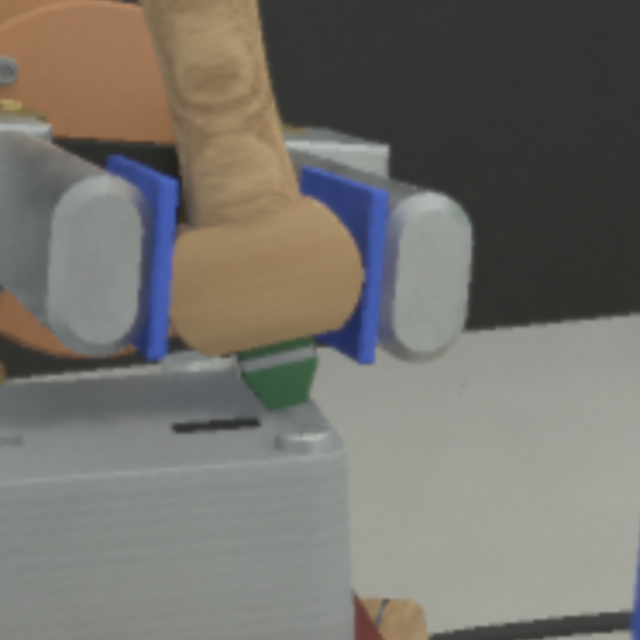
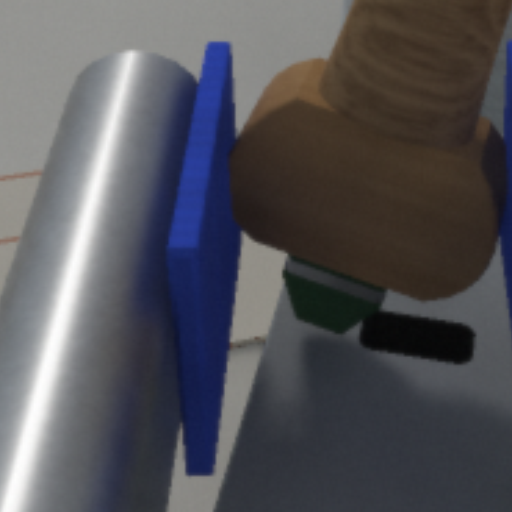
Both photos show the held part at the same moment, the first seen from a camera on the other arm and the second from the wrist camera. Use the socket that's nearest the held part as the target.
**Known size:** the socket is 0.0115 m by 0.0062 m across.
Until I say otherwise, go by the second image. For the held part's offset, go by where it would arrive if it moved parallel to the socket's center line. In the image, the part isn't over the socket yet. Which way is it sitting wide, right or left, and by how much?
Left, 10 mm

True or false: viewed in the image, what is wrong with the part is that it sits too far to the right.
False

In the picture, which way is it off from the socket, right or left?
left

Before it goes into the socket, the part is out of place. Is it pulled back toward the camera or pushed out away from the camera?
Pulled back

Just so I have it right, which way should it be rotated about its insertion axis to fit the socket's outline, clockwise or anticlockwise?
Anticlockwise

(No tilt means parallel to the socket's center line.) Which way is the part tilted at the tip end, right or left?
Left

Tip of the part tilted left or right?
Left

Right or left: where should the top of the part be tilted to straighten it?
left

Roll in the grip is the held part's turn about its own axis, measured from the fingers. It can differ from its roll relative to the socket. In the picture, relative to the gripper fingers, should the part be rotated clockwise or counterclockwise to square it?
It should be rotated counterclockwise.

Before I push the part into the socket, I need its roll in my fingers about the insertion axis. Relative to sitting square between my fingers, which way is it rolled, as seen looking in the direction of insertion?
Clockwise

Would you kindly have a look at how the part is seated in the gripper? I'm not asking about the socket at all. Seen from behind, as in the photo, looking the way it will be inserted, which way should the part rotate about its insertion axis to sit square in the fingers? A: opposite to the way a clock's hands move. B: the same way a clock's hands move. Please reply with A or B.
A
